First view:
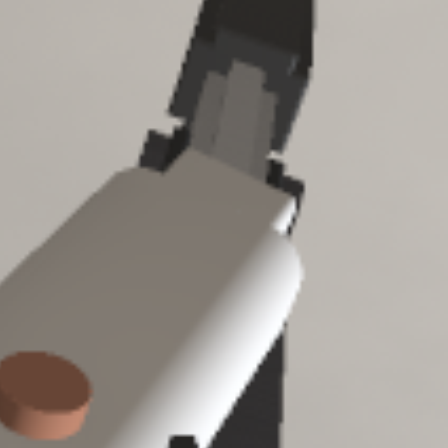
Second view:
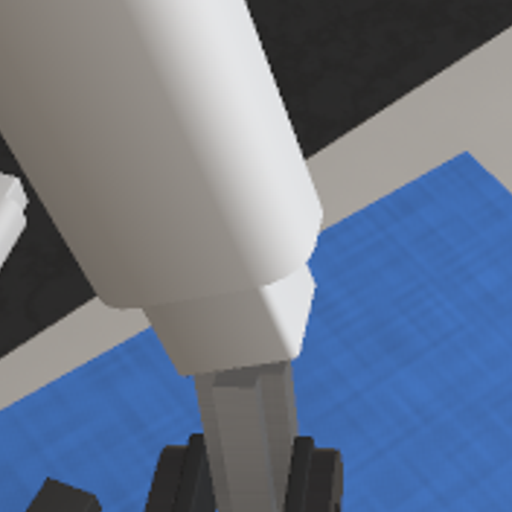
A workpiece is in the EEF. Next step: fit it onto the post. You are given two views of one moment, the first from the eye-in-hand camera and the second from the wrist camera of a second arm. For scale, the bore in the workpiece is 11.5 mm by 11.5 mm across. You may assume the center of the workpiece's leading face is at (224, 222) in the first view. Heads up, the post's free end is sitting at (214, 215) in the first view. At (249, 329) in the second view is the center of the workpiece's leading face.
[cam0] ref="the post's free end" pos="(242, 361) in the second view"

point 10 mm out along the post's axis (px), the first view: (208, 249)
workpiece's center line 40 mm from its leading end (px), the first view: (89, 387)
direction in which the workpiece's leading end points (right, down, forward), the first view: [0.26, -0.50, 0.82]
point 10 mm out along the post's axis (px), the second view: (231, 288)
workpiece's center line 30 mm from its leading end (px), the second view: (136, 93)
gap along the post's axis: 3.8 mm
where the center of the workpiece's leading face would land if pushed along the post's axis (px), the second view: (253, 356)
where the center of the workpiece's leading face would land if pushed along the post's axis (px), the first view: (226, 210)
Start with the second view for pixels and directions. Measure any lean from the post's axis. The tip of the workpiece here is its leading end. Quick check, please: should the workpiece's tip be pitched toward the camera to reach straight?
Yes
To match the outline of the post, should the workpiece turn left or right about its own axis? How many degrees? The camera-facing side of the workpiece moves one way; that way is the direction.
right, 2°
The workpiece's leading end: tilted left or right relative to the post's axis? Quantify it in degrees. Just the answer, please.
right, 15°
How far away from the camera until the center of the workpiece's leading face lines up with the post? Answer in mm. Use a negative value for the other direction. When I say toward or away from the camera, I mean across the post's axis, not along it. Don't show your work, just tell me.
-0.9
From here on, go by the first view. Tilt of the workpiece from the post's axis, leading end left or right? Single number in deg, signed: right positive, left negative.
+14
